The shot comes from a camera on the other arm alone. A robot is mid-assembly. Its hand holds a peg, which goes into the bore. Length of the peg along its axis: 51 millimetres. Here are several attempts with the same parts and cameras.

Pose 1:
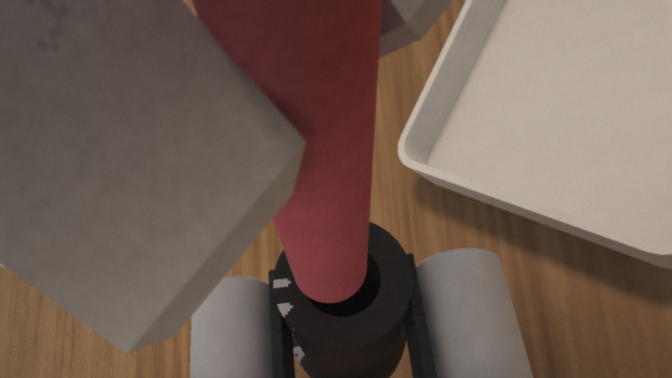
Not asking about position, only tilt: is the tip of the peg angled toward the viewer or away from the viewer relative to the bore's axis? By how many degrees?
away, 1°
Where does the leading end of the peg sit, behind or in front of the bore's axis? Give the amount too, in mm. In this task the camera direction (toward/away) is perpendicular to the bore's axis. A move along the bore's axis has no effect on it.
behind, 1.1 mm
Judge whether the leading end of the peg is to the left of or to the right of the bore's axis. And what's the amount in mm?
left, 1.3 mm
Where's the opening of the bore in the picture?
(341, 279)
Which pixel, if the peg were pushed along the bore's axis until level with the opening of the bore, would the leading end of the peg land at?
(330, 273)
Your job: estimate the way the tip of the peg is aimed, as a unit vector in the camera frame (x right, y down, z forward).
[0.12, 0.30, 0.95]

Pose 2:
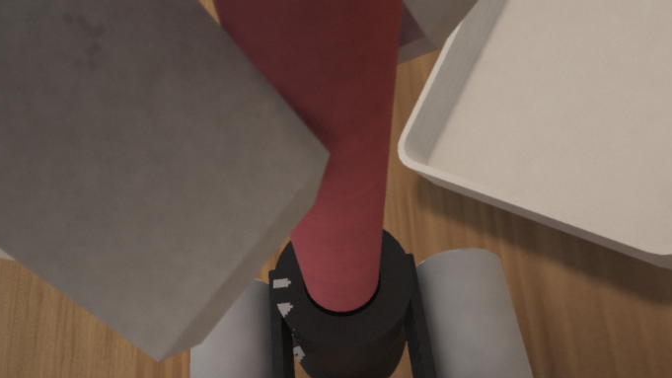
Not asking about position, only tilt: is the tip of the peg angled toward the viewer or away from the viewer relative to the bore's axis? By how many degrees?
0°
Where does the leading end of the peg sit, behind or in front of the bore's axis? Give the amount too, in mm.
0.0 mm
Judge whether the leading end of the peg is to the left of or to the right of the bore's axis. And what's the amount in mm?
0.0 mm
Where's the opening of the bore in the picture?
(341, 279)
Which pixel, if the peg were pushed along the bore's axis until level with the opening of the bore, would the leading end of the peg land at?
(341, 279)
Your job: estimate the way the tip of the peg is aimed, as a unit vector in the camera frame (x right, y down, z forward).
[0.13, 0.32, 0.94]

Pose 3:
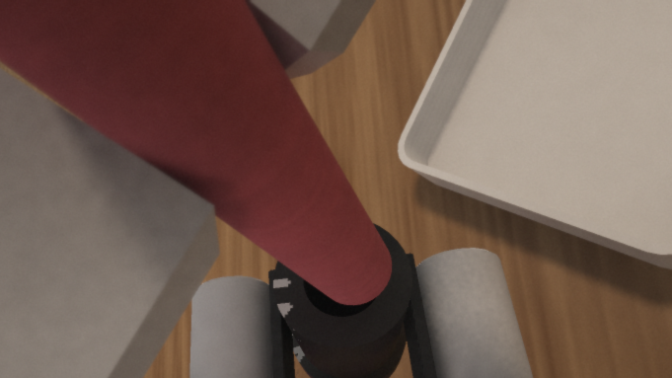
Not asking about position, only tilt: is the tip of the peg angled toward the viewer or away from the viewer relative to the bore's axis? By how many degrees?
away, 5°
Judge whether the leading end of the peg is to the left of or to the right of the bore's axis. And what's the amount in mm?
right, 1.6 mm
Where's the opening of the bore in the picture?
(341, 279)
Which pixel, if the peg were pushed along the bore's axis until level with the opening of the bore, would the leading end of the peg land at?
(353, 278)
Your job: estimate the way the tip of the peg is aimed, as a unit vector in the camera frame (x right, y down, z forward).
[0.34, 0.21, 0.92]

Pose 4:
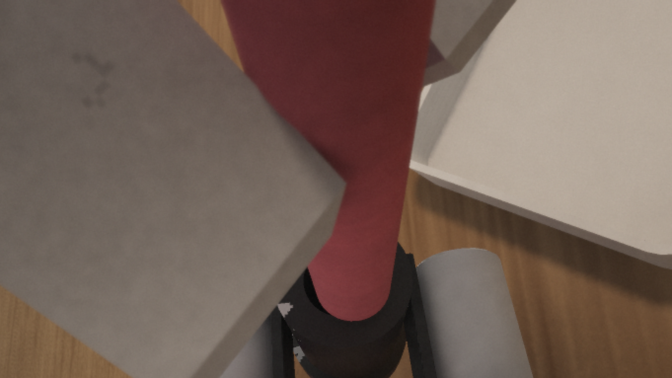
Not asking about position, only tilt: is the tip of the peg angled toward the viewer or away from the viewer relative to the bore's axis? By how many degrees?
away, 2°
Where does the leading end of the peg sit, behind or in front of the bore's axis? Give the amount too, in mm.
in front, 1.3 mm
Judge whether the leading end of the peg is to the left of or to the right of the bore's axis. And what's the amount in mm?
right, 1.3 mm
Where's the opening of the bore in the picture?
(341, 279)
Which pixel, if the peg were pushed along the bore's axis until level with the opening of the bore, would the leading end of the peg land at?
(352, 288)
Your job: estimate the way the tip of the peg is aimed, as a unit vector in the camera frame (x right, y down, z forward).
[0.14, 0.30, 0.94]

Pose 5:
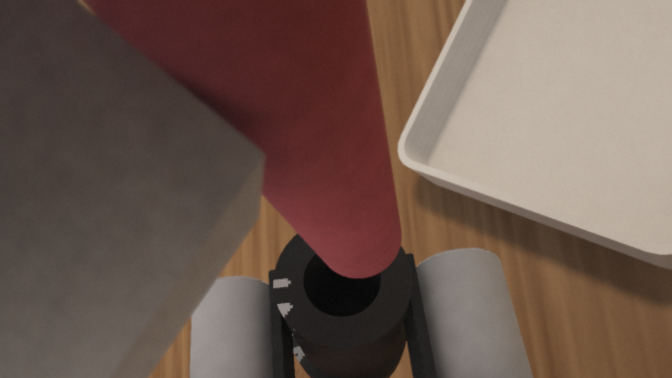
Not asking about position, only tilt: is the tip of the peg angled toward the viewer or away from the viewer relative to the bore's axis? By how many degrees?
away, 9°
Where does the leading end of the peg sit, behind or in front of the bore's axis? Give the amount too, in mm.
behind, 1.1 mm
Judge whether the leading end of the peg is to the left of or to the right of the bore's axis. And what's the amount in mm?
right, 2.3 mm
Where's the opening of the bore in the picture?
(341, 279)
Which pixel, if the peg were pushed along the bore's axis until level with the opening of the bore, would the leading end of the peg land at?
(359, 269)
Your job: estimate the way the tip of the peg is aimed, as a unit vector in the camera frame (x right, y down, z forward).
[0.25, 0.16, 0.96]

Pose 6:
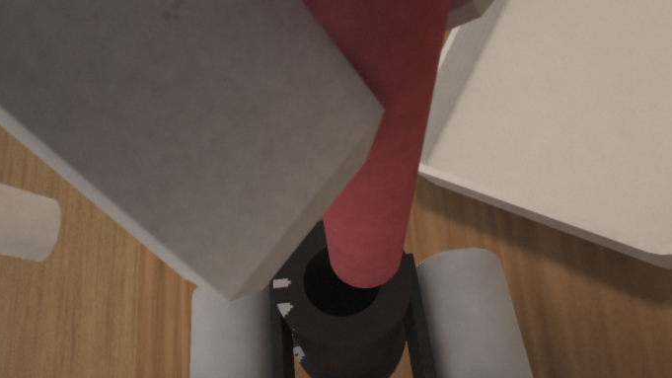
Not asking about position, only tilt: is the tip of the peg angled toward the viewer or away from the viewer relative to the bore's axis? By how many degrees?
0°
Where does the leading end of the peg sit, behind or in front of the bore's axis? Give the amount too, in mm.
behind, 3.2 mm
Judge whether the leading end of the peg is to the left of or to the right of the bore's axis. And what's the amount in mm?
right, 3.1 mm
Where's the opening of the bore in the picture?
(341, 279)
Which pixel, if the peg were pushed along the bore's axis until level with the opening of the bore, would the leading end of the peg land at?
(365, 254)
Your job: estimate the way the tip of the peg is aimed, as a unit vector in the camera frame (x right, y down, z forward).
[0.13, 0.32, 0.94]
